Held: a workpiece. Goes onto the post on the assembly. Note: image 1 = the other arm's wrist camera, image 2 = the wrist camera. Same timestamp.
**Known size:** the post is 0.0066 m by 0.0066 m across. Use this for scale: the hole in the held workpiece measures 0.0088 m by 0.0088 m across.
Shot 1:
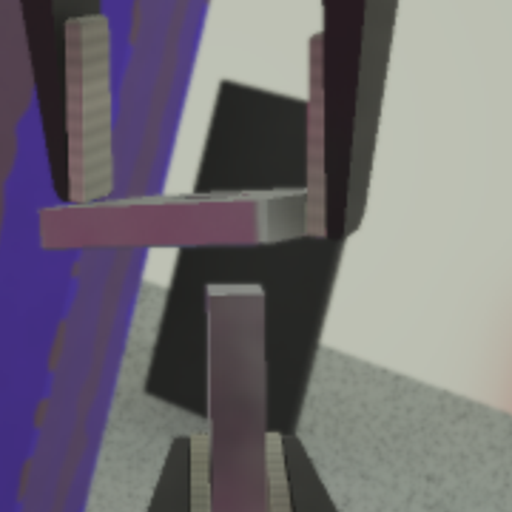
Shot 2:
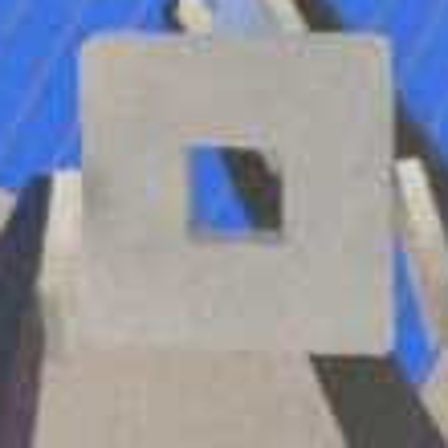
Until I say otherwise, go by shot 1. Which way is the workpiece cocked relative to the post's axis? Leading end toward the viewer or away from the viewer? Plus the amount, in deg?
toward, 5 deg
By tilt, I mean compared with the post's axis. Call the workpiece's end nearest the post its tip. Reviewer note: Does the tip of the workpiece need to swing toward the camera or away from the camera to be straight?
The tip needs to swing 5° away from the camera.
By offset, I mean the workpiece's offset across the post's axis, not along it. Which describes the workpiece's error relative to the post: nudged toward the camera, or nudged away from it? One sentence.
It's nudged toward the camera.
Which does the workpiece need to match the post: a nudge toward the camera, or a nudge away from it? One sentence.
It needs a nudge away from the camera.
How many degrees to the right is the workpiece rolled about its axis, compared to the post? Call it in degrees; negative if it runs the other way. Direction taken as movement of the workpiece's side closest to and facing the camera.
-31
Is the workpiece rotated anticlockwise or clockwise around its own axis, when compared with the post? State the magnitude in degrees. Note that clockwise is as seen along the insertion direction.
clockwise, 31 deg
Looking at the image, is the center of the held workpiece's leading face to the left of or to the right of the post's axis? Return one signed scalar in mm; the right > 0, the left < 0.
-3
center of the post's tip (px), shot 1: [234, 289]
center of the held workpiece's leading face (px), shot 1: [205, 236]
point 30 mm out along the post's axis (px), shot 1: [232, 43]
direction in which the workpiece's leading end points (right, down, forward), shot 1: [0.06, 1.00, -0.01]
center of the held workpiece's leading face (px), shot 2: [240, 182]
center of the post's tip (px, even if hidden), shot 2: [244, 85]
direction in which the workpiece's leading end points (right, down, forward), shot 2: [0.16, -0.04, 0.99]
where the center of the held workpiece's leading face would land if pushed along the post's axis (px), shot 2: [244, 158]
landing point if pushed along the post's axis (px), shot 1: [206, 300]
